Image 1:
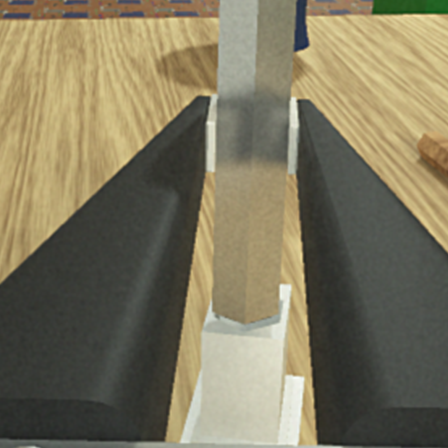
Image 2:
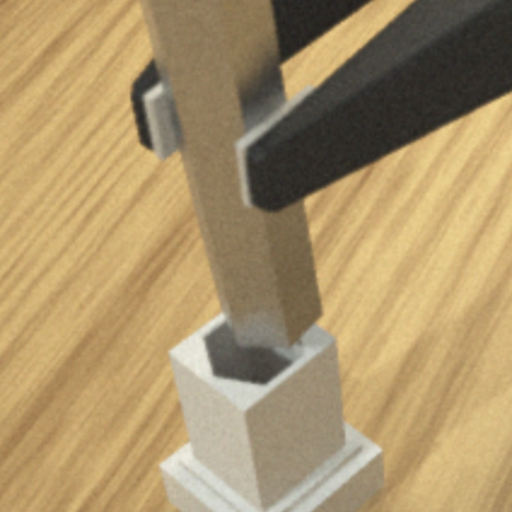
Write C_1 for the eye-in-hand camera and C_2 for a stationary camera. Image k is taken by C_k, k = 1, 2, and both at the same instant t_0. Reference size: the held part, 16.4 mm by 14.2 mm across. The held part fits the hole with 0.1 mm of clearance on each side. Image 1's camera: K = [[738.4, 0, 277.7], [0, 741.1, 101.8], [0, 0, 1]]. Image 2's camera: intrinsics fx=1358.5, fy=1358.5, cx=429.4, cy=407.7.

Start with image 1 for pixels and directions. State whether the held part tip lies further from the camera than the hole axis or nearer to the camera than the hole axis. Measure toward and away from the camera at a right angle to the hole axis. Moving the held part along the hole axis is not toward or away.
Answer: Nearer

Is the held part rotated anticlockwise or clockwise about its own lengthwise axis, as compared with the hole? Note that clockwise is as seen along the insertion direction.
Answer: Anticlockwise

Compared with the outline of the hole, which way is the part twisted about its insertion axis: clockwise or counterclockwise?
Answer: It's twisted counterclockwise.

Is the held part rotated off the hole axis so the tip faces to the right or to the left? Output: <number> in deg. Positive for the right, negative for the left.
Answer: 0

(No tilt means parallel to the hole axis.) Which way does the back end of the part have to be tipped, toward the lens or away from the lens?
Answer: Toward the lens

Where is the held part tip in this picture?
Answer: (245, 305)

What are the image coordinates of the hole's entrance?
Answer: (248, 307)

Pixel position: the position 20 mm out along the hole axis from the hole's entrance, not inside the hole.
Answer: (251, 229)

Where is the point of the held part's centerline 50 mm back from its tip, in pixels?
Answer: (254, 85)

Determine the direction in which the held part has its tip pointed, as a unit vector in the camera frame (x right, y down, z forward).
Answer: [-0.05, 0.95, 0.30]

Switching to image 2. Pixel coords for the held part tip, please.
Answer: (272, 315)

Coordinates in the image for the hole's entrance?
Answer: (252, 345)

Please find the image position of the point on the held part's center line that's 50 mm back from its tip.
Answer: (219, 68)

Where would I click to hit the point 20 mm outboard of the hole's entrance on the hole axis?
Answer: (238, 257)

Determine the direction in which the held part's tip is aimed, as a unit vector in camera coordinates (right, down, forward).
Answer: [0.04, 0.58, 0.82]

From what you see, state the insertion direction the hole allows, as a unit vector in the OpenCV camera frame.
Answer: [0.00, 0.61, 0.79]

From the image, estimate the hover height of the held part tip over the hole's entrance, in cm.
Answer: 0.36 cm

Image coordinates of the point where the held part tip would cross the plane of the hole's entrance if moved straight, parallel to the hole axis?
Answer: (274, 330)

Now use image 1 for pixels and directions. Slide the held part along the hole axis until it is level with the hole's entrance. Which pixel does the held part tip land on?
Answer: (244, 319)

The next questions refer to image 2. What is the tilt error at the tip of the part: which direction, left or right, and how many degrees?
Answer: Right, 3°

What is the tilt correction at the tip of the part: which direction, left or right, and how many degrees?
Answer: Left, 3°
